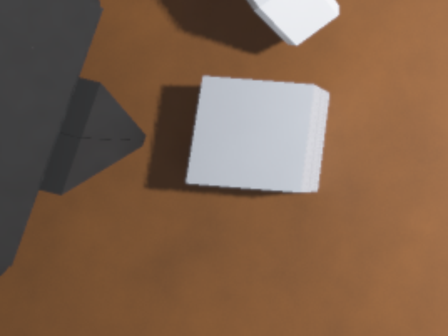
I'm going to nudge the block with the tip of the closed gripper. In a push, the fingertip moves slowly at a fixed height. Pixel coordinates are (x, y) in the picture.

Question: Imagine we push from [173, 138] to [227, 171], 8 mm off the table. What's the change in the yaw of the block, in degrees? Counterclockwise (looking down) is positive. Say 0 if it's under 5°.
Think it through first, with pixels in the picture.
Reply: In the picture, it goes mostly right.
The center of mass is at [262, 135]. Projected to the push's height, it's at [266, 136].
The push's line passes below the center of mass.
Pushing right, below the center of mass, turns it counterclockwise.
Answer: 21
